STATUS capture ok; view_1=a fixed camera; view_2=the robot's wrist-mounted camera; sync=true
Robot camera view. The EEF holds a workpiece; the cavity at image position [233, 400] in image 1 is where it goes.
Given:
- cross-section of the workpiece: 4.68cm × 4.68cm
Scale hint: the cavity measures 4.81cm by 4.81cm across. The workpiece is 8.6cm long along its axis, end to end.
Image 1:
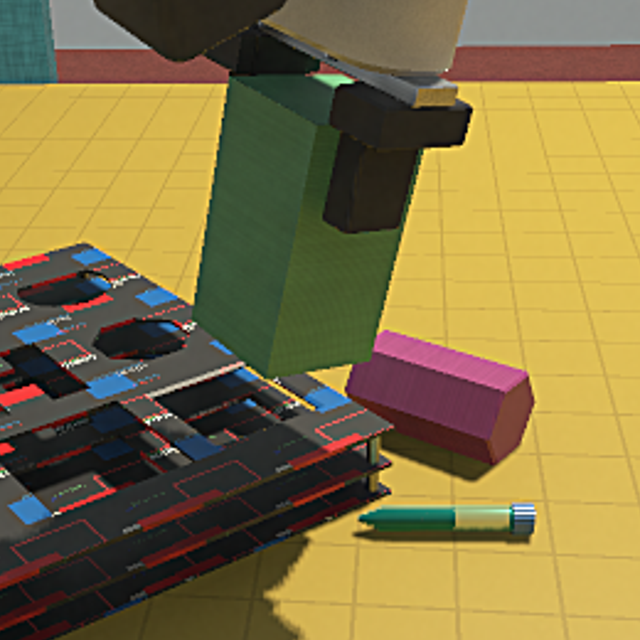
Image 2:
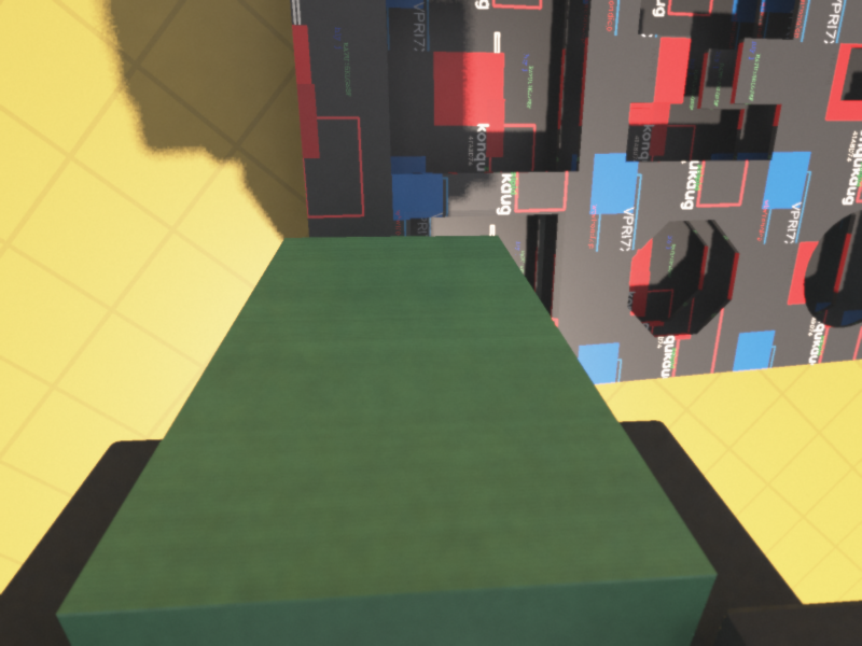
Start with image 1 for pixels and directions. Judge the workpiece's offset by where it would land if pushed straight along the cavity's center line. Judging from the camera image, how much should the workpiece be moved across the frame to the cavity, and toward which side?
18 mm toward the left

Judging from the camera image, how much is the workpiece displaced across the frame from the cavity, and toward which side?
18 mm toward the right

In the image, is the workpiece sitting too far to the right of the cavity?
Yes

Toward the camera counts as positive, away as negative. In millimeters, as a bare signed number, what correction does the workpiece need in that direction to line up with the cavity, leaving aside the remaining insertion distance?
-29

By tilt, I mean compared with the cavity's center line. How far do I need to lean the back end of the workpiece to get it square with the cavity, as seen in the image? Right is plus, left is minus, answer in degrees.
-11°

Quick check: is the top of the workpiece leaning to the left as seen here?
No.
